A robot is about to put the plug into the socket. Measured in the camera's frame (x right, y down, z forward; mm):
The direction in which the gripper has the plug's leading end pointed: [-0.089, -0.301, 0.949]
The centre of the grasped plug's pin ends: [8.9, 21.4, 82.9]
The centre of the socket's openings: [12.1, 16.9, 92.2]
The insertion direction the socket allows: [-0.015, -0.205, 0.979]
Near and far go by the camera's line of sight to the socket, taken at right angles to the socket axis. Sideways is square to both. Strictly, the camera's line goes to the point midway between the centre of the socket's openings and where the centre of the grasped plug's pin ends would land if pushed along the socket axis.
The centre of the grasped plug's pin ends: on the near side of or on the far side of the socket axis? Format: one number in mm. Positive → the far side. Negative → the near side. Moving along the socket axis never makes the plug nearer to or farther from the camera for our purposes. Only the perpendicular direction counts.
1.3
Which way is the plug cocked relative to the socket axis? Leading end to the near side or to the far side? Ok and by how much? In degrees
6.8° to the near side
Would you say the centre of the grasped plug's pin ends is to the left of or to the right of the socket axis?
left
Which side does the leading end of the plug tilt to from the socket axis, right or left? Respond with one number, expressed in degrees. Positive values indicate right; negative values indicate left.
-2.3
